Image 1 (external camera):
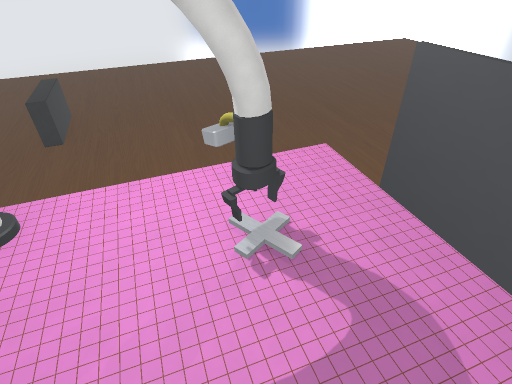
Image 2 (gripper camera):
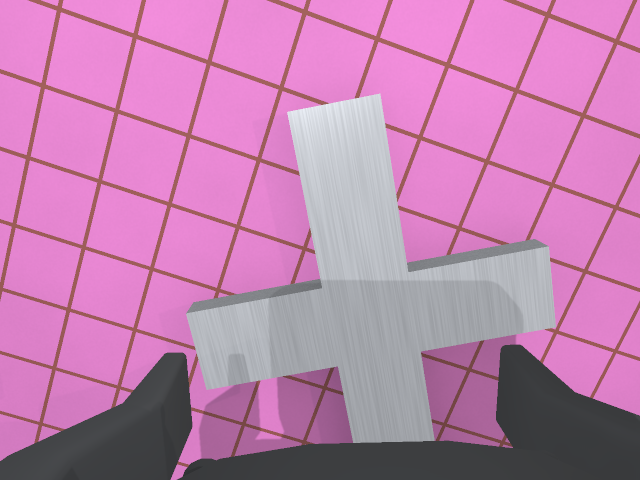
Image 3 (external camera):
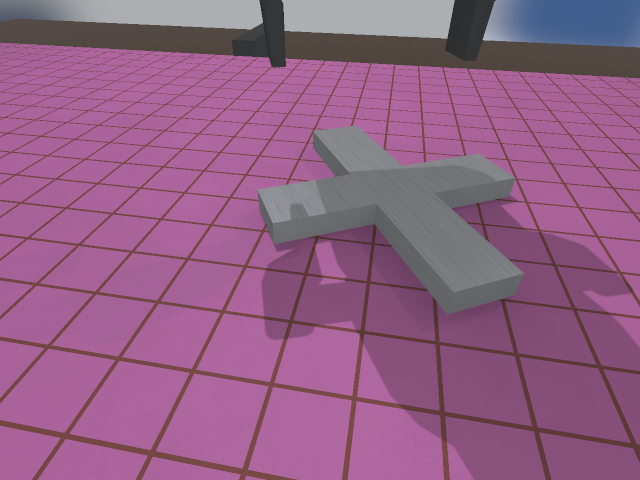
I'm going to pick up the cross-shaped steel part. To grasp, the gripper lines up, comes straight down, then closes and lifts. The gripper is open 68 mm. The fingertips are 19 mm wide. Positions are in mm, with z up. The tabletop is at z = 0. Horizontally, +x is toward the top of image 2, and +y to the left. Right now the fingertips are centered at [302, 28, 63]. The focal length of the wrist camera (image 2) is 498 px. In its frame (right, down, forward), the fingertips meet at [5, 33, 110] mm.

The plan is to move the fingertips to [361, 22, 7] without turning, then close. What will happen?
It swings in the fingers, since they grip too far from its center of mass.

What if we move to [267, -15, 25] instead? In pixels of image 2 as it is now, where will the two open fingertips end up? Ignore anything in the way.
[365, 429] and [582, 424]

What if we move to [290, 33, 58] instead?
[178, 428] and [467, 421]

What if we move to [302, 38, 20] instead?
[192, 317] and [415, 312]

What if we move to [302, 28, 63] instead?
[189, 392] and [498, 384]
